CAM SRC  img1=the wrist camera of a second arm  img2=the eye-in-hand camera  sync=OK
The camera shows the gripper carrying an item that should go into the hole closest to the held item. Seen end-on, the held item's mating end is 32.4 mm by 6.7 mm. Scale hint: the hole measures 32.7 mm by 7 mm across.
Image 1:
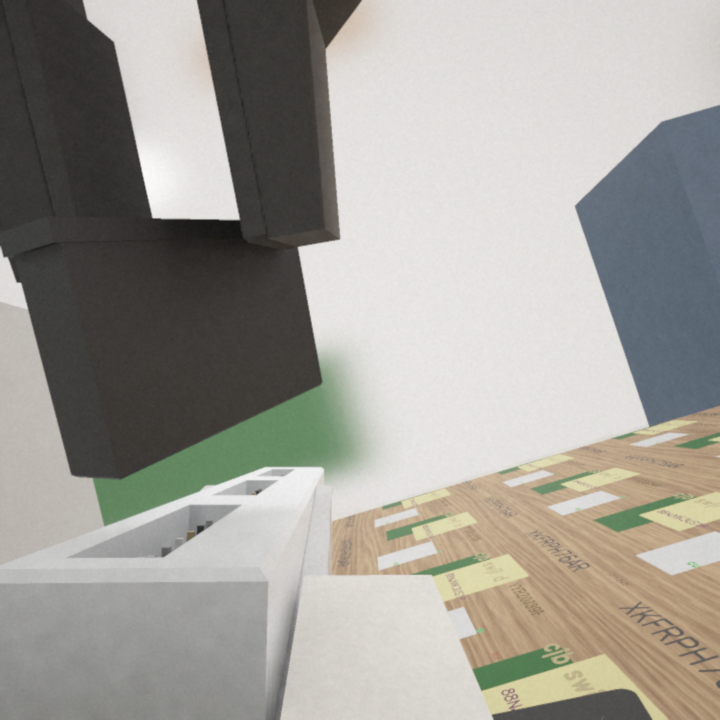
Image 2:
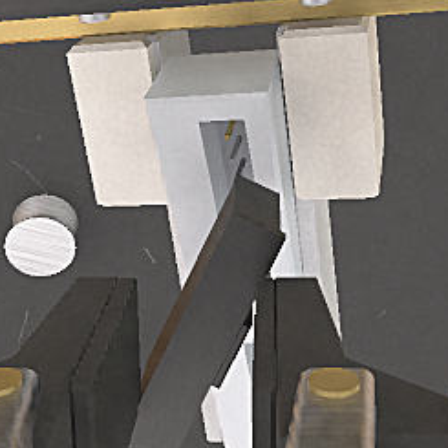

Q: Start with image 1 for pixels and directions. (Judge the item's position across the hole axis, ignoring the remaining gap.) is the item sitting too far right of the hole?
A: yes
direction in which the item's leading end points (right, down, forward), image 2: [0.00, -0.22, 0.98]
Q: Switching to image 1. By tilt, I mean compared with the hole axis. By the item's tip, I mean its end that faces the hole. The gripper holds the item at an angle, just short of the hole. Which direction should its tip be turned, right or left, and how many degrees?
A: Left, 14 degrees
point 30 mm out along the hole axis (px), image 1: (194, 241)
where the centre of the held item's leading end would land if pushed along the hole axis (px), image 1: (218, 516)
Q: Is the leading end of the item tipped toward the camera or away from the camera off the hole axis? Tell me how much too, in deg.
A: away, 14°
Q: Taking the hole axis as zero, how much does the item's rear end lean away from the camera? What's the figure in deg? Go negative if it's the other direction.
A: -14
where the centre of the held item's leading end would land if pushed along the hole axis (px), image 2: (225, 235)
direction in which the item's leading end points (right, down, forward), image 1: [0.16, 0.97, 0.15]
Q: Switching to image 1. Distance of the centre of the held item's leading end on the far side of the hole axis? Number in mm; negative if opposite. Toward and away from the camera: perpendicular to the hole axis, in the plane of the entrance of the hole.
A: +4
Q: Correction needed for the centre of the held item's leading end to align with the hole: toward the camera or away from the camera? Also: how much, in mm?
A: toward, 4 mm
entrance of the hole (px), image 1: (180, 523)
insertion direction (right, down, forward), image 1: [0.00, 0.99, -0.15]
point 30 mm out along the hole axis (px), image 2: (196, 347)
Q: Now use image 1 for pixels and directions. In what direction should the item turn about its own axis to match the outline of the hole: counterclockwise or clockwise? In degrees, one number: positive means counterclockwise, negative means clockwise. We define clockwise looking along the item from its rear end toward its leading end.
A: +32
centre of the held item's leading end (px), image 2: (212, 277)
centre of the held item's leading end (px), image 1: (222, 422)
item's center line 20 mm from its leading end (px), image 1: (184, 244)
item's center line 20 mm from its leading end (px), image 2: (201, 336)
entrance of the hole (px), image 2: (238, 211)
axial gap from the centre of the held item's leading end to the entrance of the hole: 10 mm
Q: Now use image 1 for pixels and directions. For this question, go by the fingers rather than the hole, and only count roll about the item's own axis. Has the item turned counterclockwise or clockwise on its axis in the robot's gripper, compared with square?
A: clockwise
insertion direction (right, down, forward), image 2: [0.14, -0.50, 0.85]
